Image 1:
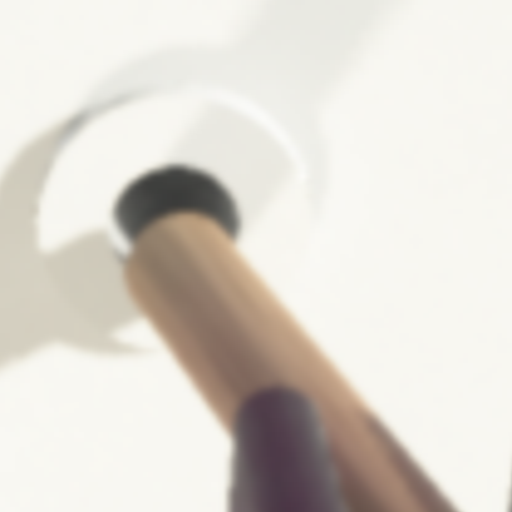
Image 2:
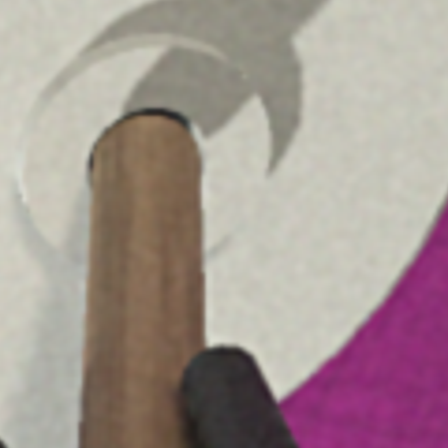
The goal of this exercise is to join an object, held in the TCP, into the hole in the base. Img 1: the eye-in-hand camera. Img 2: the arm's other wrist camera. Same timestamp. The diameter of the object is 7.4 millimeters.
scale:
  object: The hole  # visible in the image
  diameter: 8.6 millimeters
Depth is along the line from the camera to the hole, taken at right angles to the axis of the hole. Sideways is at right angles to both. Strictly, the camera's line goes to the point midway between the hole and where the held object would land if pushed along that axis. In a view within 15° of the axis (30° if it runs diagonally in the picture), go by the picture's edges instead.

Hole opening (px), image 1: (174, 226)
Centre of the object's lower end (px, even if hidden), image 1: (173, 261)
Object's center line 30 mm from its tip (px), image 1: (343, 481)
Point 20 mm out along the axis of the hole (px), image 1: (187, 364)
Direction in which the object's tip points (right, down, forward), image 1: [-0.21, -0.45, 0.87]
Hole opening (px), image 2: (146, 164)
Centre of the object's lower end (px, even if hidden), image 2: (146, 154)
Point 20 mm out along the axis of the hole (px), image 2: (227, 298)
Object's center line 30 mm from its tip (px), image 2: (143, 416)
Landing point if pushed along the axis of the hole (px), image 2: (140, 144)
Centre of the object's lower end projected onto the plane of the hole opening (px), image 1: (172, 250)
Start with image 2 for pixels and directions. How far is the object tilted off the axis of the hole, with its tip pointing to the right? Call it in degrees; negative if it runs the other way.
15
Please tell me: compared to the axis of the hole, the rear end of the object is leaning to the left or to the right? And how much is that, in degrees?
Left, 15°
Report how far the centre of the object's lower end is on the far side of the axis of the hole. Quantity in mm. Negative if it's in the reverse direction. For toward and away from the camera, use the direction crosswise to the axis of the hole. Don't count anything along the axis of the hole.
-1.7
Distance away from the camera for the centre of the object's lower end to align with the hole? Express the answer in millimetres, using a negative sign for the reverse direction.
1.7
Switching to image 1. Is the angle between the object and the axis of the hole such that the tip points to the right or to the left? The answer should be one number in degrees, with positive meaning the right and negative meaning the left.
-15
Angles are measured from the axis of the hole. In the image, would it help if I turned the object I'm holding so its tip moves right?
Yes
